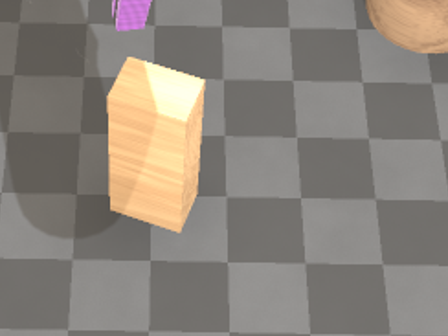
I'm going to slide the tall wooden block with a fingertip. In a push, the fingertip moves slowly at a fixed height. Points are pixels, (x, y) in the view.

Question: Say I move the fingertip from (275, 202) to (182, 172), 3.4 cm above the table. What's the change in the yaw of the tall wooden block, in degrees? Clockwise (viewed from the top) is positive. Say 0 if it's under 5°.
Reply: 0

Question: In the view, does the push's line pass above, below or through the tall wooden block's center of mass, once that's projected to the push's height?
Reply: Through it

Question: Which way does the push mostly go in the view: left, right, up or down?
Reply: left
